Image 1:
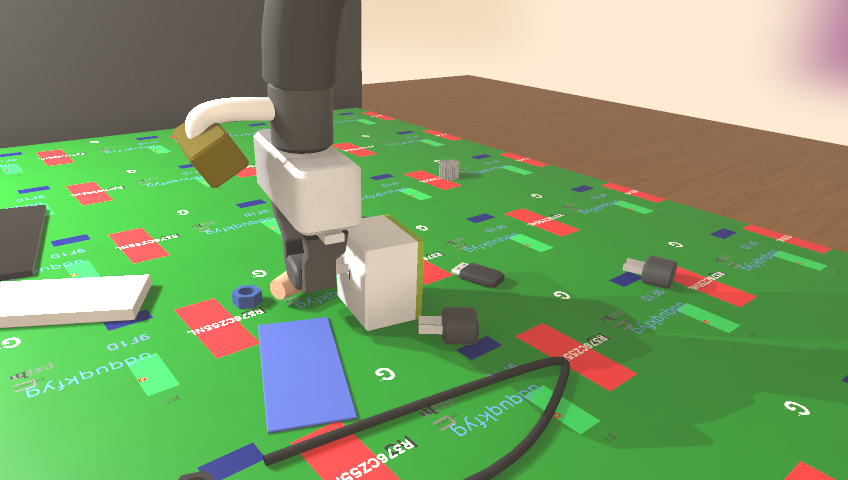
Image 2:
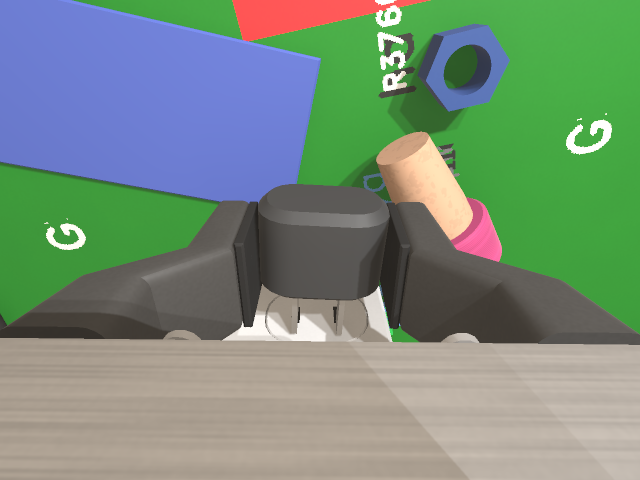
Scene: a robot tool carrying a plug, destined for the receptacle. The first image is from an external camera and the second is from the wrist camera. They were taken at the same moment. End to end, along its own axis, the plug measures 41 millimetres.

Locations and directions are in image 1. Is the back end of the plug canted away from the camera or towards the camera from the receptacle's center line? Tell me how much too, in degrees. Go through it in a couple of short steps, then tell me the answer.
If it were straight, the plug would be seen about 71° from end-on
It's seen about 73° from end-on
Its back end leans 73 - 71 = 2° away from the camera, so its leading end points towards the camera
=> away, 2°
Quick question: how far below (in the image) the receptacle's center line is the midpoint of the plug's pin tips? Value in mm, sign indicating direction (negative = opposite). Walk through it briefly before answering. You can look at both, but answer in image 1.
Leading end at x=345, y=264, receptacle at x=346, y=271
Gap along the axis ≈ 0.4 mm
Pushed straight in, it lands at x=346, y=263
Its miss has a component of 7.2 px up in the image
Scale that way ≈ 1.34 px/mm
Offset = 7.2 / 1.34 = 5.4 mm
=> -5.4
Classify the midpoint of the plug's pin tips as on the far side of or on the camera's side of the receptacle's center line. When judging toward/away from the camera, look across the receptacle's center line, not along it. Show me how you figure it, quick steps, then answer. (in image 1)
Image 1: leading end at x=345, y=264, receptacle at x=346, y=271
Image 2: leading end at x=316, y=327, receptacle at x=316, y=314
Let g be the gap along the axis, d the offset away from image 1's camera, and s the offset downward in image 1
s ≈ -5.4 mm
In image 1 it looks -0.5 mm out along the axis: 0.95 g + 0.32 d = -0.5
In image 2 it looks 0.0 mm across the axis (right is positive): 0.88 d - 0.47 s = 0.0
Solving: g = 0.4 mm, d = -2.9 mm
=> camera's side
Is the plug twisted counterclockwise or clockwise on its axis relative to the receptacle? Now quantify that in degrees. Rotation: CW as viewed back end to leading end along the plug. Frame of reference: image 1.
clockwise, 2°
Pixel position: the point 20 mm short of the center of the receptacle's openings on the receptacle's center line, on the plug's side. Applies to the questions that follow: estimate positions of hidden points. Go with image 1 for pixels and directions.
x=320, y=276
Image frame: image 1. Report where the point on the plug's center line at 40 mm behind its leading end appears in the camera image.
x=292, y=272
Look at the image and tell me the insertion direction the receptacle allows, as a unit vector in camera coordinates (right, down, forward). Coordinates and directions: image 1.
[0.88, -0.16, 0.44]
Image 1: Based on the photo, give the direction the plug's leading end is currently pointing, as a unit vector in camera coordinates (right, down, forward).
[0.90, -0.15, 0.41]
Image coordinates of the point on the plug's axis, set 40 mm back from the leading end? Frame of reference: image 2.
x=324, y=203
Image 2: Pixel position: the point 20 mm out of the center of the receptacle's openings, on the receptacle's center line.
x=316, y=260
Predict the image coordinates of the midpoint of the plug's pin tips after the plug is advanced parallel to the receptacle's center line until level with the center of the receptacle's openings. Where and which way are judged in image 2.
x=316, y=328
